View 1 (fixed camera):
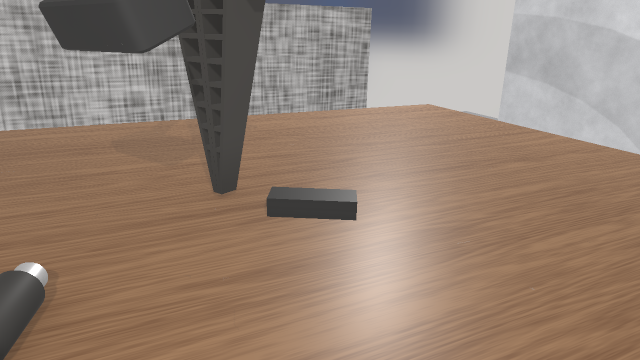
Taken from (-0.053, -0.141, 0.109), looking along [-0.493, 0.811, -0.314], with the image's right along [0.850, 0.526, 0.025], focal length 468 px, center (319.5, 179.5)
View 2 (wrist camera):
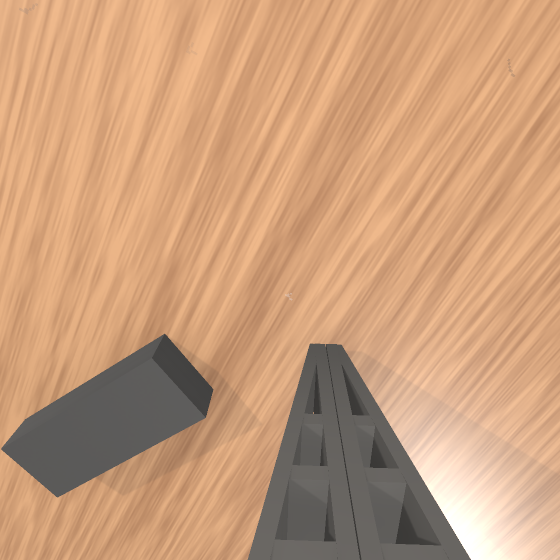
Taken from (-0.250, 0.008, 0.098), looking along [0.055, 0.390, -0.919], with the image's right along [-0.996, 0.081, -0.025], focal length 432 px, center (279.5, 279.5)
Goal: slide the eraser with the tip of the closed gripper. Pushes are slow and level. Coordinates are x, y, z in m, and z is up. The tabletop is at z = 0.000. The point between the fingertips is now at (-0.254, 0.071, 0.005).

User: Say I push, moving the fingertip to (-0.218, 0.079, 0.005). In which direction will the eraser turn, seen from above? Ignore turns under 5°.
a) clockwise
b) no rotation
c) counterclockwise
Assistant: b

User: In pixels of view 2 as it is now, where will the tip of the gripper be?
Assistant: (189, 398)

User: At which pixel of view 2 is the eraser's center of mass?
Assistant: (109, 418)

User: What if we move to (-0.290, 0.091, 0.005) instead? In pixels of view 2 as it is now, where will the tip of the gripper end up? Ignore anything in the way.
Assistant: (459, 421)

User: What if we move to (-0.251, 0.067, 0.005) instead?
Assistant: (311, 351)

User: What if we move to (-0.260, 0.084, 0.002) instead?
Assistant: (346, 396)
